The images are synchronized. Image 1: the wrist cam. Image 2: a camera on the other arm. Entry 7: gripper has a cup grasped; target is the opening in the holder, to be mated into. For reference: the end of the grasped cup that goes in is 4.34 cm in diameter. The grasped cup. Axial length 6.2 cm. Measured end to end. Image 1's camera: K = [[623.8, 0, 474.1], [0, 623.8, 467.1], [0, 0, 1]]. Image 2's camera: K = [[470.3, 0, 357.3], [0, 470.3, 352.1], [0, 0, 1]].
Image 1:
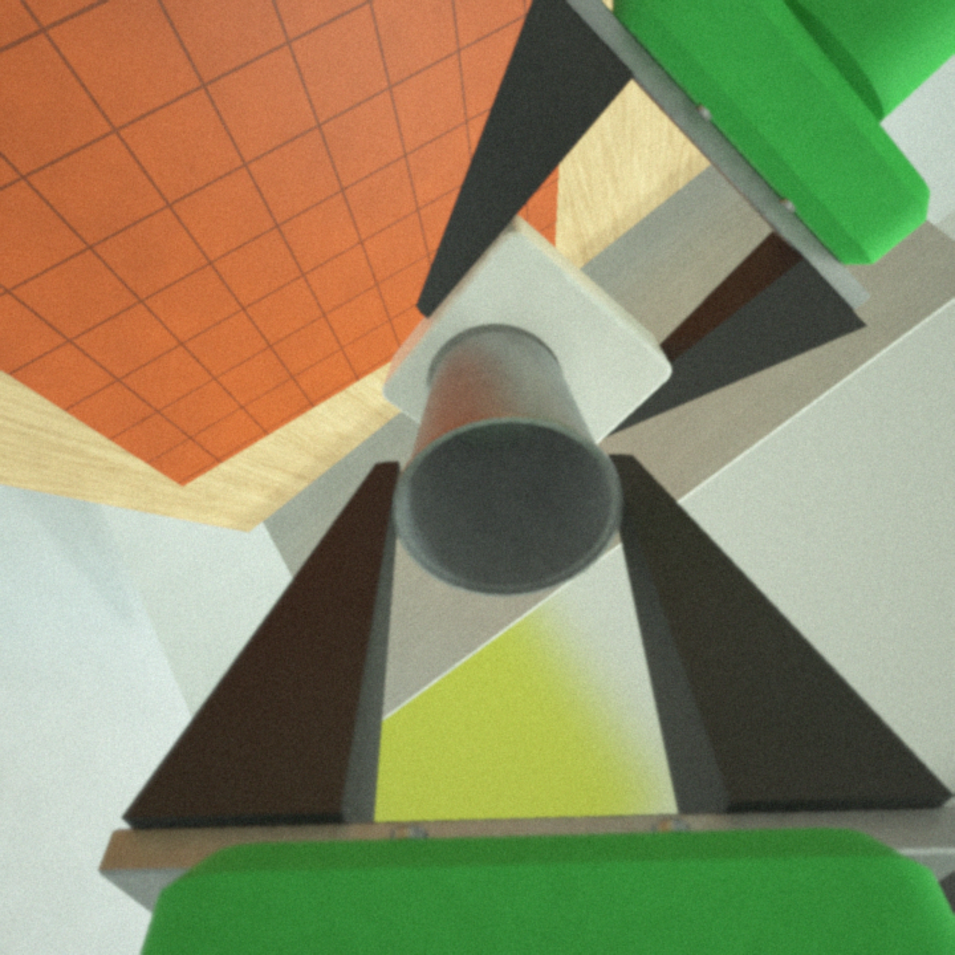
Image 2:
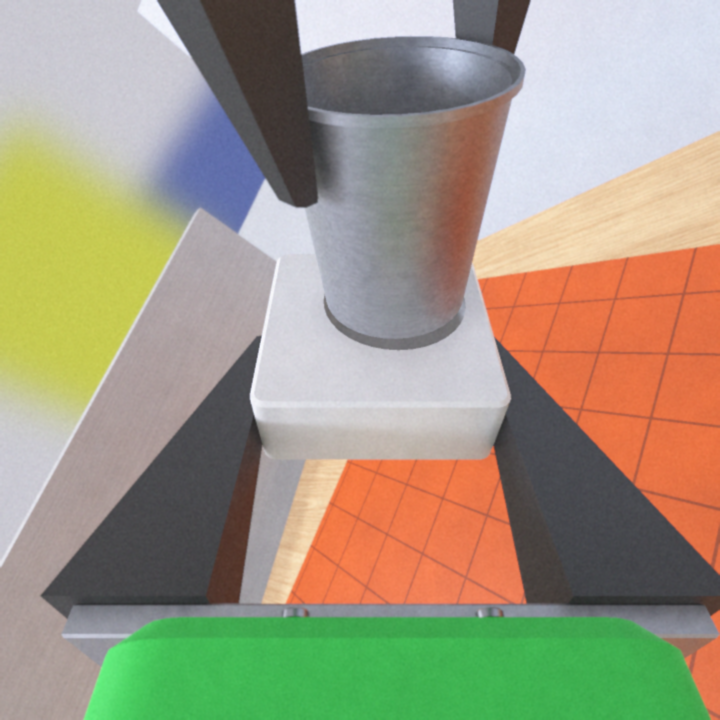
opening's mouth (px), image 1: (494, 390)
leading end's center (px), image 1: (497, 394)
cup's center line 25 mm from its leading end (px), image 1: (500, 435)
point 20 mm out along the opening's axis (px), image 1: (494, 419)
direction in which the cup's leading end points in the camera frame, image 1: [-0.01, -0.57, 0.82]
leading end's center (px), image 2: (394, 290)
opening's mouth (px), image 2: (394, 299)
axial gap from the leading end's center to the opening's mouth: 4 mm
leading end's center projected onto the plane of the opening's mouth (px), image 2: (393, 301)
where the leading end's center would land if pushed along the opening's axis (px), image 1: (497, 388)

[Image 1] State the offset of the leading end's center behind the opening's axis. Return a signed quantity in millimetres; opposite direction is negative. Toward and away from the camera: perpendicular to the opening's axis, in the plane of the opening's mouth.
-1

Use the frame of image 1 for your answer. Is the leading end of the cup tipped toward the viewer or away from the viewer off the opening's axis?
toward

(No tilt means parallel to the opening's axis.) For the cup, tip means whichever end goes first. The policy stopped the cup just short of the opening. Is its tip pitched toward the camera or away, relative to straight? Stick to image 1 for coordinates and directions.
Its tip is pitched toward the camera.

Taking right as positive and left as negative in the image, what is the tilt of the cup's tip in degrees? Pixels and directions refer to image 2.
3°

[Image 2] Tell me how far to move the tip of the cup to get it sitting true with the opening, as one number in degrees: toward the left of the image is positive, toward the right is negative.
3°
